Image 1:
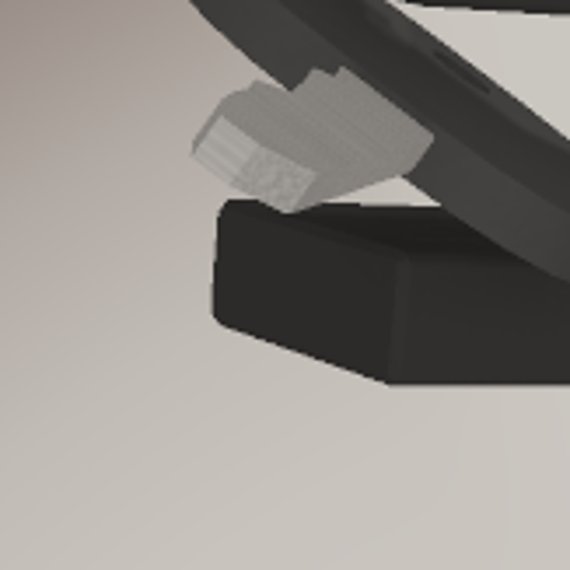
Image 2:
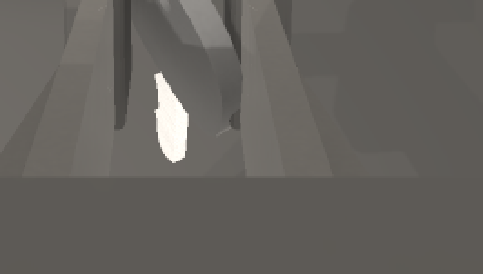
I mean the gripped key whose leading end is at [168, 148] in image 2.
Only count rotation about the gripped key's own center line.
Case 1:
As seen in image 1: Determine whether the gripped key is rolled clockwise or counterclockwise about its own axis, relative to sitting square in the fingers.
clockwise
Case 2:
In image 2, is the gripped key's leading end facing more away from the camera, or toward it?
away
